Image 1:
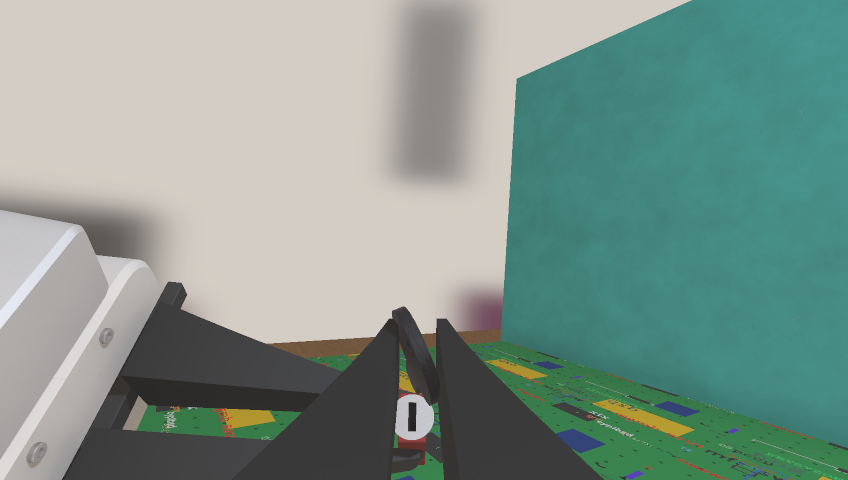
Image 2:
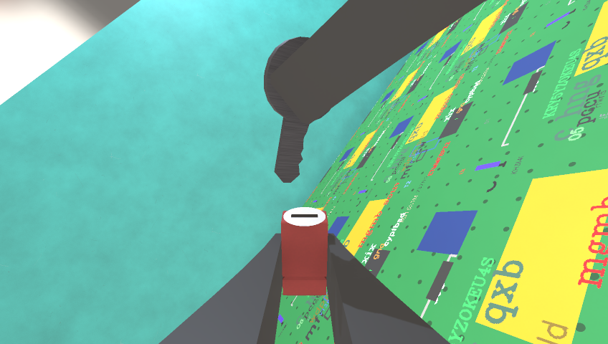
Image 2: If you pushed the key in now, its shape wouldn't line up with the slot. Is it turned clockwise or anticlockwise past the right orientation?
It's turned anticlockwise past it.

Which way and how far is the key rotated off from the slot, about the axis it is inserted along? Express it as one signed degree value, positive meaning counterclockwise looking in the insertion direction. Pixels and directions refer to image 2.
+25°

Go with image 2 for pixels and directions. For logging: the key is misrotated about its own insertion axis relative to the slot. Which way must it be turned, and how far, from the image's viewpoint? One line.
clockwise 25 degrees

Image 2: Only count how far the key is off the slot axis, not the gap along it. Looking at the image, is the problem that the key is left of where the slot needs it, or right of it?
It's left of it.

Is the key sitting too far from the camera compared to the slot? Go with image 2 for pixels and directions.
Yes

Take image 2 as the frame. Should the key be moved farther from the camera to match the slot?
No

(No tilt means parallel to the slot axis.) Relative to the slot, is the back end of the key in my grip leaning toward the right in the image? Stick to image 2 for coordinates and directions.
Yes

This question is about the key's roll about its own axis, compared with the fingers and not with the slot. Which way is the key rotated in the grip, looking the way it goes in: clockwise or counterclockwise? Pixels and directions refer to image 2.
counterclockwise

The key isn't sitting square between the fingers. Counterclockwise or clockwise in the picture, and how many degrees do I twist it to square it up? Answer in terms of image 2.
Clockwise, 24°
